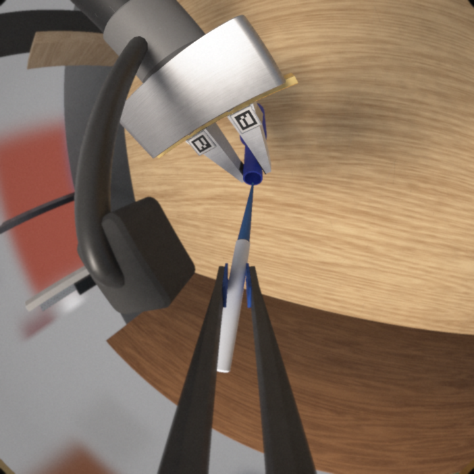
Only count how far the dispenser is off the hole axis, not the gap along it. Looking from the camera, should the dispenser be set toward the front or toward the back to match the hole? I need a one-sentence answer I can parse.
It should be set toward the back.
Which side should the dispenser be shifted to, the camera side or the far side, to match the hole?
The far side, 4.8 mm.
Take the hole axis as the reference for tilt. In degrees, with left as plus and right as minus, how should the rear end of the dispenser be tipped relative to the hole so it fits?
-6°
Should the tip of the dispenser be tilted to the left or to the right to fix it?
The tip should be tilted to the left.
